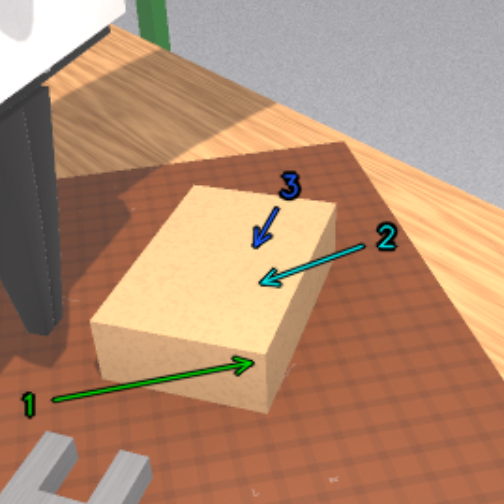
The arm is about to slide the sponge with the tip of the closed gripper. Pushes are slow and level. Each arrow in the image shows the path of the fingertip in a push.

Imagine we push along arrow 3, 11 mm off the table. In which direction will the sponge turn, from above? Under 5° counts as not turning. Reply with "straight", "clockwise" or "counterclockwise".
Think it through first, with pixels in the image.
The push goes from (276, 208) to (255, 245).
In the image, it goes mostly down.
The center of mass is at (226, 285). Projected to the push's height, it's at (227, 291).
The push's line passes through the center of mass.
Pushing down, through the center of mass, slides it with almost no turn.
Answer: straight
